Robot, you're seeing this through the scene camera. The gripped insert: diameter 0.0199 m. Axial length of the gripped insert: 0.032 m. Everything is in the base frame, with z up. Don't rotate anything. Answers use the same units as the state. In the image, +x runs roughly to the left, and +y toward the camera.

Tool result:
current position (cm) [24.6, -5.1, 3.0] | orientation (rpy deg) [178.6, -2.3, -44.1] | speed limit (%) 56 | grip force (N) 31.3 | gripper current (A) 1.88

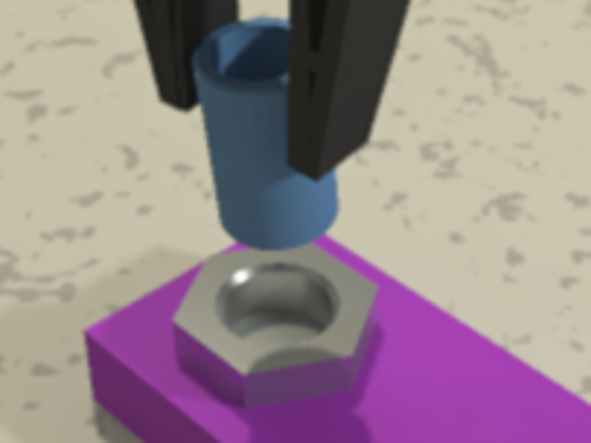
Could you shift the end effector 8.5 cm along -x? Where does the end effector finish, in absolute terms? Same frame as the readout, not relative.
[16.1, -5.1, 3.0]

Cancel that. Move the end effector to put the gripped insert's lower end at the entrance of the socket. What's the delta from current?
[0.0, -0.7, -2.7]
